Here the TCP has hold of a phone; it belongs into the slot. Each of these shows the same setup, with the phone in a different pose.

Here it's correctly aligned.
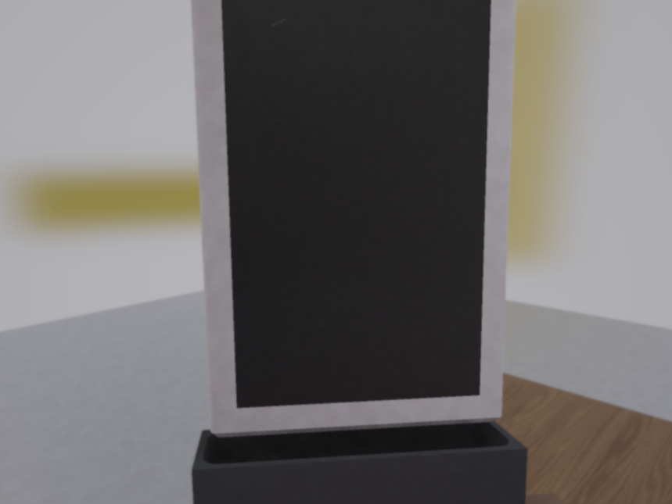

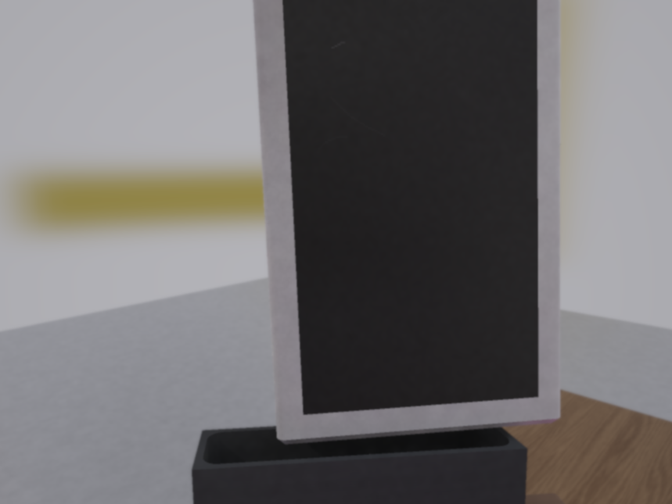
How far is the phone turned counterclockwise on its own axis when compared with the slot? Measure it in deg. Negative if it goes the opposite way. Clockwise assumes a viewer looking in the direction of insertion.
-1
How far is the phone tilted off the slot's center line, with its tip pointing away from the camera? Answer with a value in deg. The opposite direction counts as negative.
-2
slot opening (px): (355, 438)
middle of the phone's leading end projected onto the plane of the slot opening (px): (415, 433)

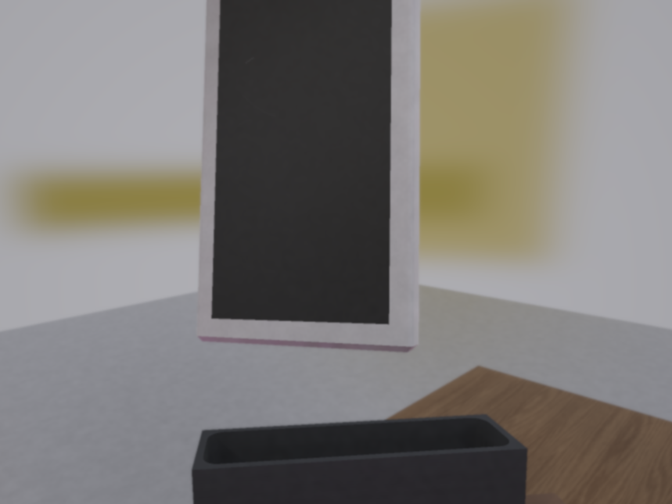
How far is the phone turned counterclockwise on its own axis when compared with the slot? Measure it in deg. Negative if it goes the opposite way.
-28
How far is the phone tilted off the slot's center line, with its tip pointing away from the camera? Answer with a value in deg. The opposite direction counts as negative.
-10
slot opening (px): (355, 438)
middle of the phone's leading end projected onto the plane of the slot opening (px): (301, 395)

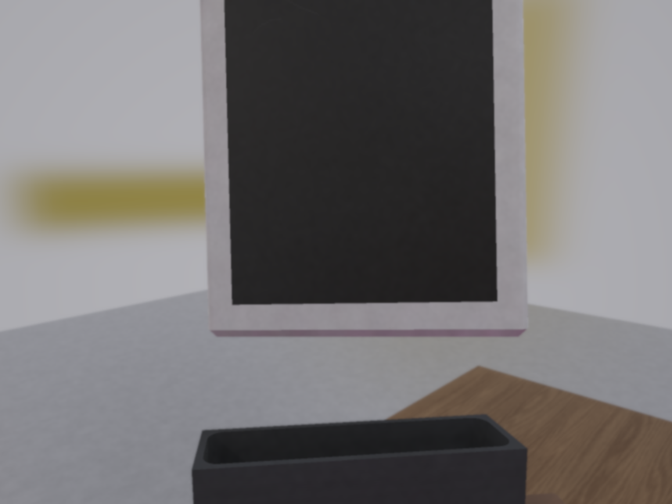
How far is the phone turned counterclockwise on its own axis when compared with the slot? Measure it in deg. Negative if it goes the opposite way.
-15
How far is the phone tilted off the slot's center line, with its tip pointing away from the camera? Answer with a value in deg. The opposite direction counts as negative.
-6
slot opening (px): (355, 438)
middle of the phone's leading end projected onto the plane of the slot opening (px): (360, 447)

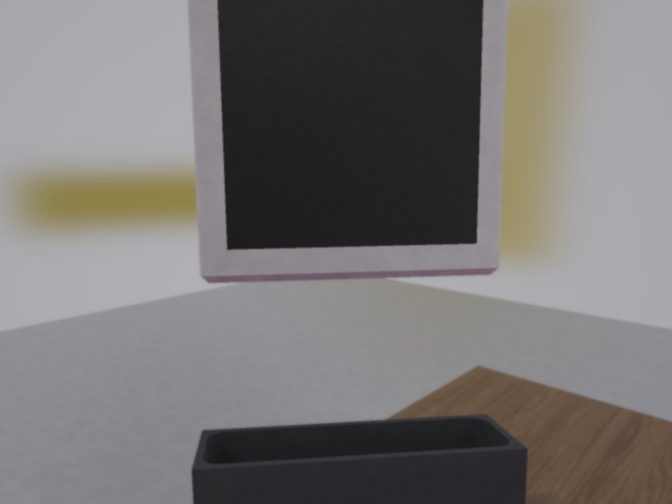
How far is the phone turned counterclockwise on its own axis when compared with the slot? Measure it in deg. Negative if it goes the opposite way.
0
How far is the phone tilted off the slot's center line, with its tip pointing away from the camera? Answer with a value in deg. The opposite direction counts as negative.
0
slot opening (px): (355, 438)
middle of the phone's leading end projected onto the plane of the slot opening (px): (350, 436)

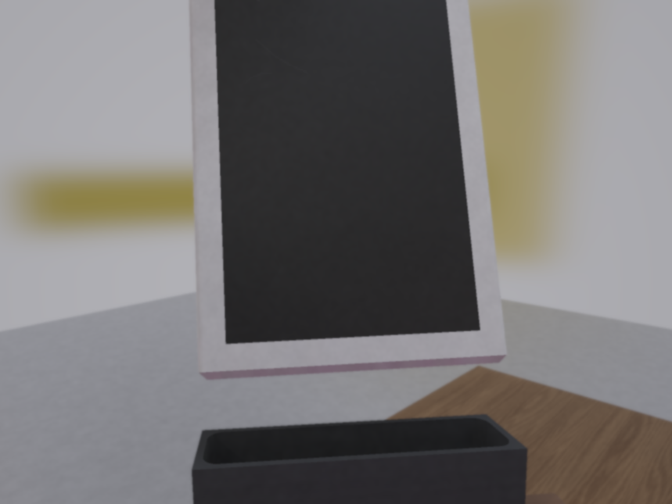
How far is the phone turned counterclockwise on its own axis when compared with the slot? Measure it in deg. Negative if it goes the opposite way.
-1
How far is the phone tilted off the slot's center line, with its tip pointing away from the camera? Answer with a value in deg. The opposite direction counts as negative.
-14
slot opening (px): (355, 438)
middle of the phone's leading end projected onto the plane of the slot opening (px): (353, 448)

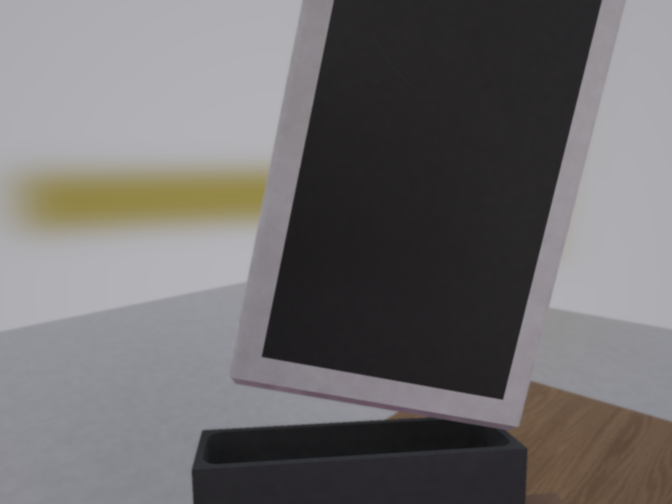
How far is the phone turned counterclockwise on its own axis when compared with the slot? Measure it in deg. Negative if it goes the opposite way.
0
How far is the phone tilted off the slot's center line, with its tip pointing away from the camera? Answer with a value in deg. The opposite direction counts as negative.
-4
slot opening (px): (355, 438)
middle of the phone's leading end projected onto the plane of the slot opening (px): (371, 442)

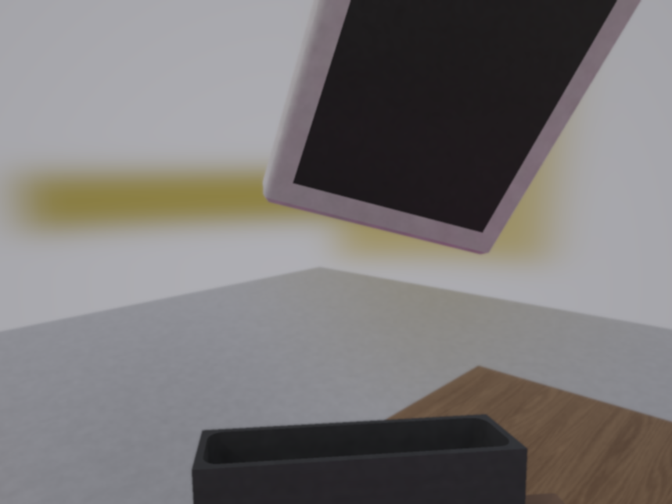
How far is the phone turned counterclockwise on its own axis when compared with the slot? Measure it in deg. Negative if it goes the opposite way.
3
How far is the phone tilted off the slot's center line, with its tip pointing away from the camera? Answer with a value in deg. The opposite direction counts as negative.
23
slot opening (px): (355, 438)
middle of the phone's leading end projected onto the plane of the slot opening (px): (376, 396)
